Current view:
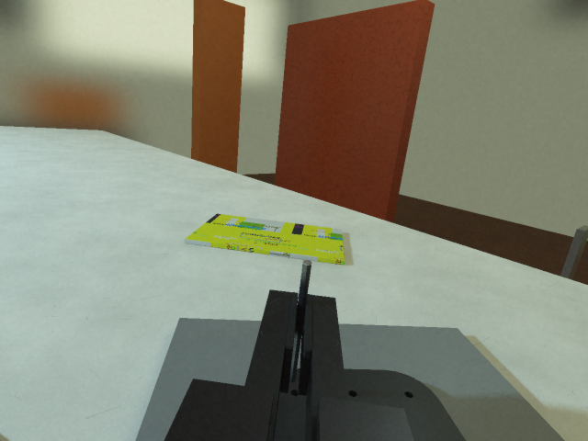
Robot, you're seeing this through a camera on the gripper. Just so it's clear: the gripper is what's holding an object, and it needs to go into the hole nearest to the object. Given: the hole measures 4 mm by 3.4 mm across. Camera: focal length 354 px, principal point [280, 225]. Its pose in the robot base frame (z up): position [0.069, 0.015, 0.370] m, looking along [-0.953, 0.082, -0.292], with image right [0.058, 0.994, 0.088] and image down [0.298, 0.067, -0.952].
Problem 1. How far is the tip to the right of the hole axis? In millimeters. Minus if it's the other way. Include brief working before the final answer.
Tip at [291, 379], hole at [294, 392]
Gap along the axis ≈ 6.7 mm
Pushed straight in, it lands at [290, 392]
Its miss has a component of 4.9 px to the left
Scale that way ≈ 2.4 px/mm
Offset = 4.9 / 2.4 = 2.0 mm
So: -2.0
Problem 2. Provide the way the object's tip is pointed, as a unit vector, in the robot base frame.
[-0.19, 0.02, -0.98]
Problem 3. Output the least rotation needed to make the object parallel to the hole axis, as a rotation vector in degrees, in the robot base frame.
[-1, -11, 0]
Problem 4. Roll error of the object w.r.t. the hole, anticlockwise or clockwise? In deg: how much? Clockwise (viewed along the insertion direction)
Can't tell exactly from this view: probably between 43° clockwise and 4° clockwise. I'd look again from closer, or from another side.
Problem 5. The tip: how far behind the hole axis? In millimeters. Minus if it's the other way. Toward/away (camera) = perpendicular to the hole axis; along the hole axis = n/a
-0.6
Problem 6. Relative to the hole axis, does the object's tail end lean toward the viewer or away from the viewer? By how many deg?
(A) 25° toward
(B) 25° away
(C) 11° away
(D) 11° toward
D
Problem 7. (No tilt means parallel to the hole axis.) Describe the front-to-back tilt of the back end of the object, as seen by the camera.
Leaning toward the camera
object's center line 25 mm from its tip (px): [297, 335]
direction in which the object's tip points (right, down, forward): [-0.08, 0.88, 0.47]
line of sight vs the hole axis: 48°
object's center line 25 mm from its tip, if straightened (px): [297, 327]
